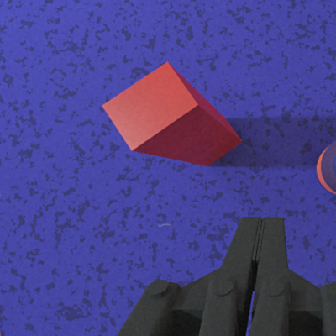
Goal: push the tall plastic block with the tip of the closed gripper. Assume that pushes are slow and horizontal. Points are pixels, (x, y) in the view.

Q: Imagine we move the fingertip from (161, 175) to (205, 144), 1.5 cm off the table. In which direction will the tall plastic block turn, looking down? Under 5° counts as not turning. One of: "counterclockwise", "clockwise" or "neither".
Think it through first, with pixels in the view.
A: In the view, it goes mostly right.
The center of mass is at (193, 129). Projected to the push's height, it's at (212, 139).
The push's line passes through the center of mass.
Pushing right, through the center of mass, slides it with almost no turn.
Answer: neither
